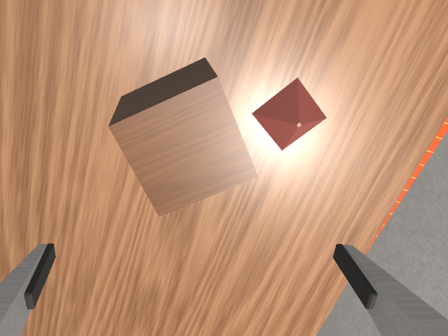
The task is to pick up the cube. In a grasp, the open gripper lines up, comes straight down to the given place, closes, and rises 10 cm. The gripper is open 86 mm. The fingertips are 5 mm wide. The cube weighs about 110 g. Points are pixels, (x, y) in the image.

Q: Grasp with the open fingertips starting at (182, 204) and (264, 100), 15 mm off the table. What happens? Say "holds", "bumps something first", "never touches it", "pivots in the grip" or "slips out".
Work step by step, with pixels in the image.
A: Way in: clear.
The fingers overlap it by 42 mm from their tips.
They meet a corner or a slope.
That's too steep for friction to hold.
Answer: slips out
